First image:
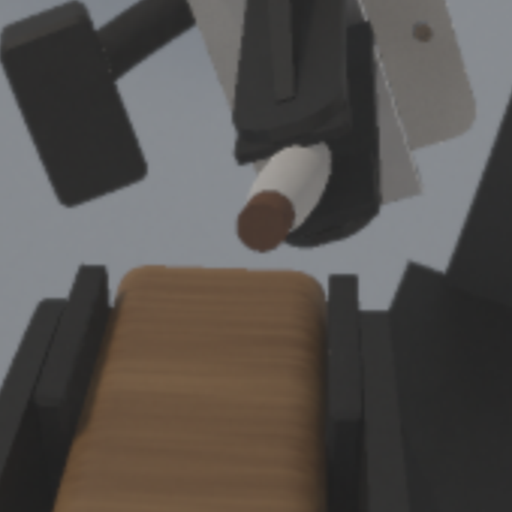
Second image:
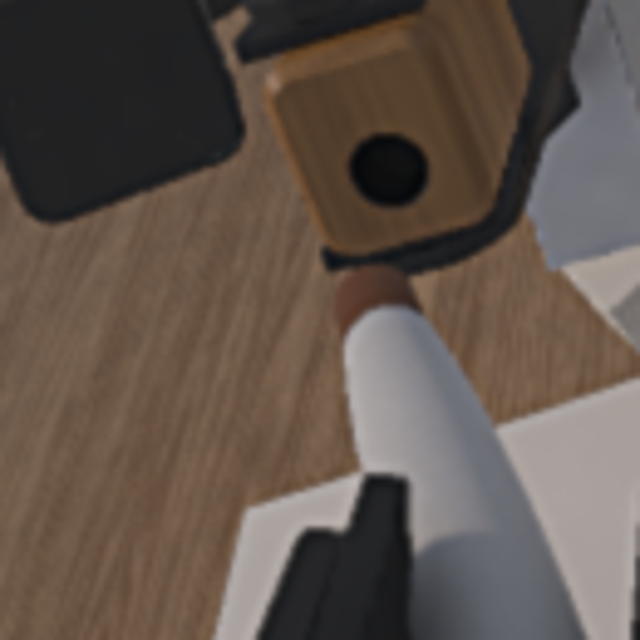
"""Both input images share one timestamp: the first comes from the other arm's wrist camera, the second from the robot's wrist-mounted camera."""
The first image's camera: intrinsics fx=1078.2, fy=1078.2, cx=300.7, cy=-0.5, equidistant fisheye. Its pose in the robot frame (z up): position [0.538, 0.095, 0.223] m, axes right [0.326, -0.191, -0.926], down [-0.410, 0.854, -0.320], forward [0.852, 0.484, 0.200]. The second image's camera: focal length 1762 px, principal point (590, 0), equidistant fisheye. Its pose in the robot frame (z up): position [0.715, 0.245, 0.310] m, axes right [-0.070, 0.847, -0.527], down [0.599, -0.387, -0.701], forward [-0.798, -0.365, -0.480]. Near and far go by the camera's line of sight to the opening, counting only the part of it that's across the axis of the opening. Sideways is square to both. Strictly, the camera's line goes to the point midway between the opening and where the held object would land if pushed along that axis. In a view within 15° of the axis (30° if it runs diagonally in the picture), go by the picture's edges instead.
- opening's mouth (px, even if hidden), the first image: (247, 339)
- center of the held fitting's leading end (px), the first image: (261, 227)
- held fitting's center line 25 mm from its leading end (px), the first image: (288, 188)
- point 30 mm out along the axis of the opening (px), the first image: (263, 184)
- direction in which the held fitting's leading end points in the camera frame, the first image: [-0.11, 0.01, -0.99]
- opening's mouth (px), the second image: (389, 171)
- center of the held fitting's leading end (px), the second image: (373, 300)
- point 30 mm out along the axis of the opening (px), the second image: (317, 339)
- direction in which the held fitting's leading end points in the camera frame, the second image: [-0.27, -0.29, 0.92]
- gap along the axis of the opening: 26.1 mm
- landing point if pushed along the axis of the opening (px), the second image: (427, 159)
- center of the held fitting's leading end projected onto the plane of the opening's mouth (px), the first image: (246, 369)
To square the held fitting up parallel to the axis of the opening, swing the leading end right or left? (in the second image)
right
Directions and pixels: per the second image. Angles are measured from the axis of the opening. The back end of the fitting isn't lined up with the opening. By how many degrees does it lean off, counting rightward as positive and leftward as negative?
+17.7°
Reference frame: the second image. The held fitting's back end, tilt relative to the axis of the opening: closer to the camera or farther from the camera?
closer
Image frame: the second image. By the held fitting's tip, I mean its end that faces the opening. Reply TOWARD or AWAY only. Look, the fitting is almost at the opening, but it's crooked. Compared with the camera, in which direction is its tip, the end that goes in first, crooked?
AWAY
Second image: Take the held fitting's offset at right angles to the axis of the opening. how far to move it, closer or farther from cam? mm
farther, 2.4 mm
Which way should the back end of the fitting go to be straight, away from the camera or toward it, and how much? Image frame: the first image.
Toward the camera, 18.0 degrees.
